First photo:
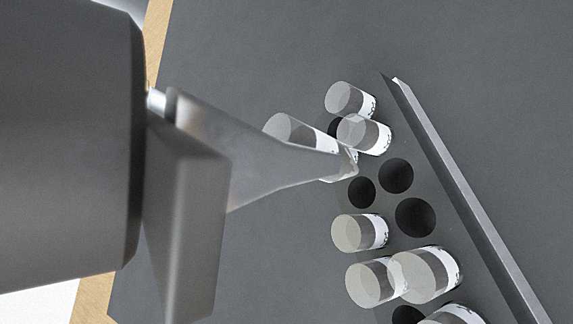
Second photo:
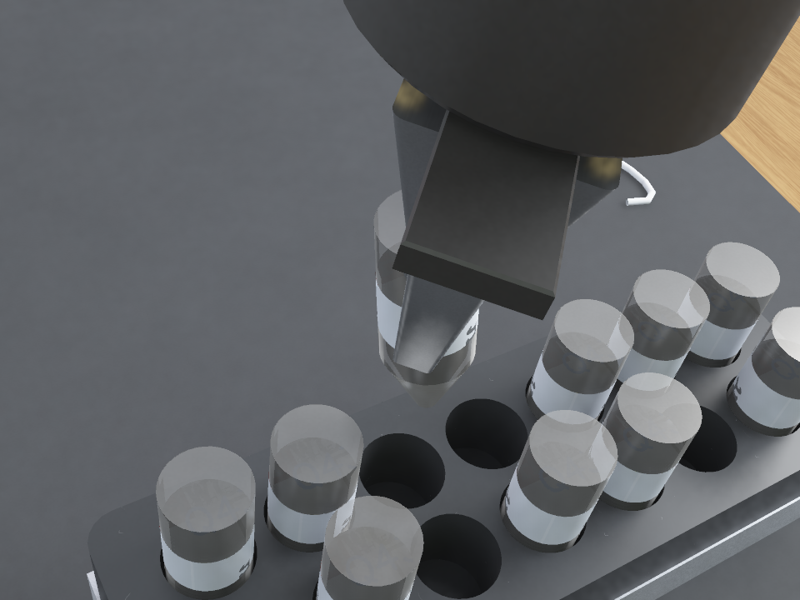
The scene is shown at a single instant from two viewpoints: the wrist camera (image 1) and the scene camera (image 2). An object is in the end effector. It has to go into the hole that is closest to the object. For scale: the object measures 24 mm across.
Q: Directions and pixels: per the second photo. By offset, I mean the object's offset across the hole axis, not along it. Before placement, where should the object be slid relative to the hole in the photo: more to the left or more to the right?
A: It should be slid more to the left.

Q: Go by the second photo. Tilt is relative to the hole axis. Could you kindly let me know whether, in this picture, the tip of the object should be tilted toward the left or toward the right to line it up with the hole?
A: The tip should be tilted toward the left.

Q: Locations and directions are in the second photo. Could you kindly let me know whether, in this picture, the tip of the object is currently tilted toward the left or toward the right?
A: The tip is tilted toward the right.

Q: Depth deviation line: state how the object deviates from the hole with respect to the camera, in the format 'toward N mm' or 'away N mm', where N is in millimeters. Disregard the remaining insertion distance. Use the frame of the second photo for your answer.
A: toward 3 mm

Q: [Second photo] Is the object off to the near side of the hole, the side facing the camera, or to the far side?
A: near
